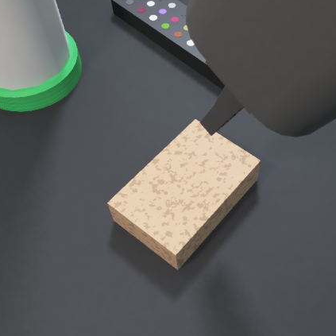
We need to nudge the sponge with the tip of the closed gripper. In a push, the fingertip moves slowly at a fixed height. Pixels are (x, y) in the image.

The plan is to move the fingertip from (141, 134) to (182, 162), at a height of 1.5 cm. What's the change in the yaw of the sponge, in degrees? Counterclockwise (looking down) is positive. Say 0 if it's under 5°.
-11
